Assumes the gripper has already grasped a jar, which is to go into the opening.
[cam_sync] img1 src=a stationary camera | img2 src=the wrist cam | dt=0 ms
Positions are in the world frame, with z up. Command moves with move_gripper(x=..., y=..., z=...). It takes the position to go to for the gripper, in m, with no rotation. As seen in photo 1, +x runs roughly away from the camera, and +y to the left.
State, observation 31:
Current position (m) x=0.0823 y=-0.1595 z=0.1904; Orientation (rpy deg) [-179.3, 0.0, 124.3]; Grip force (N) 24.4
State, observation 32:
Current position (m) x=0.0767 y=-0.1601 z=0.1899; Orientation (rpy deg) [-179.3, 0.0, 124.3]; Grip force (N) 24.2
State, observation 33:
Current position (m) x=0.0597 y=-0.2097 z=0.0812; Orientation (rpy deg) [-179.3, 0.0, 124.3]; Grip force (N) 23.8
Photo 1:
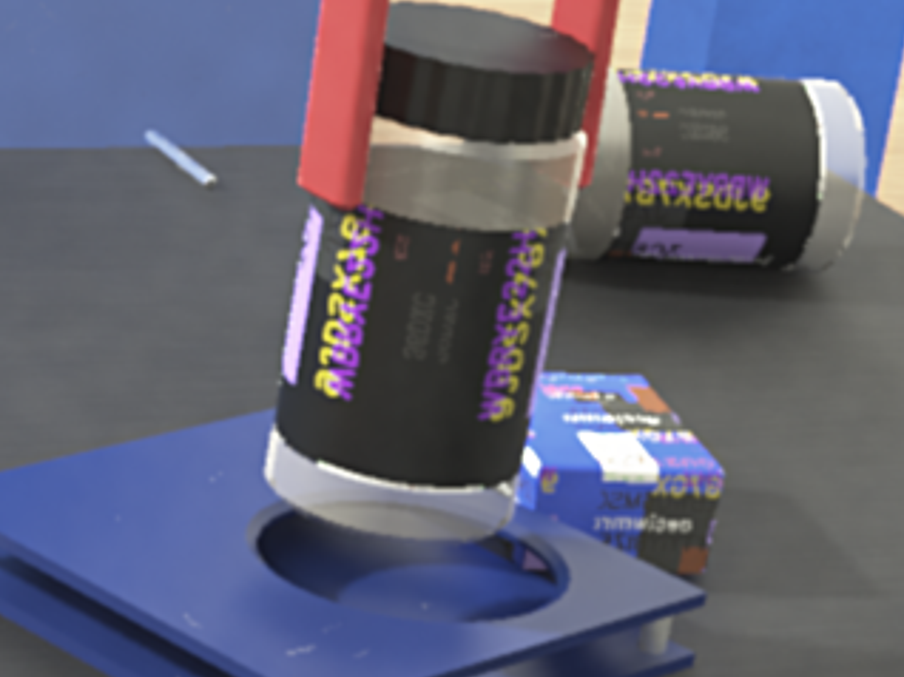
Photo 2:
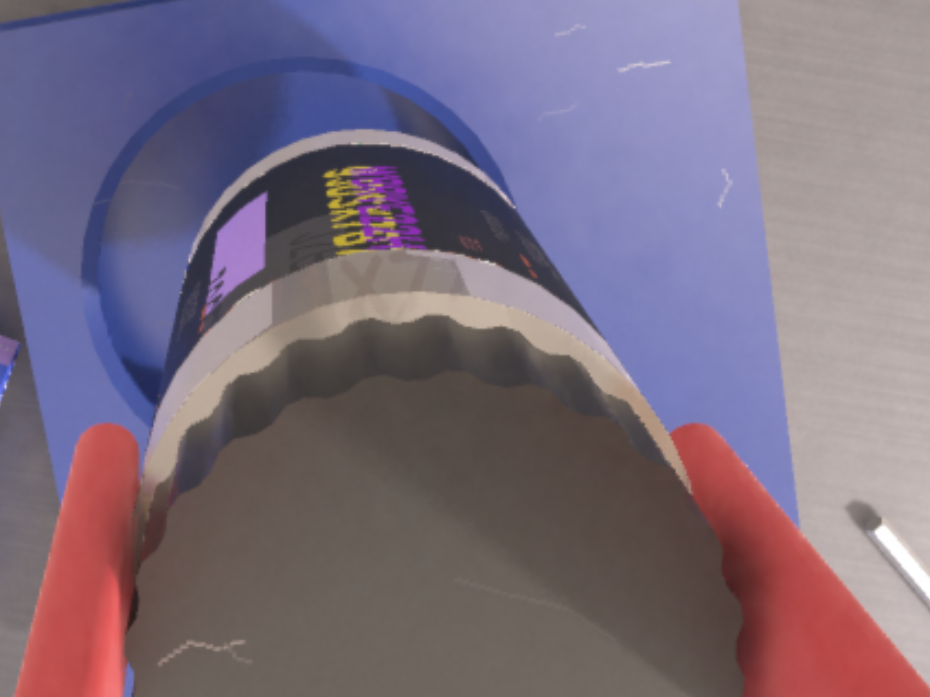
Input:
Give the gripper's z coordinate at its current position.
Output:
0.0812

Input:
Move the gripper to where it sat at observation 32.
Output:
move_gripper(x=0.0767, y=-0.1601, z=0.1899)
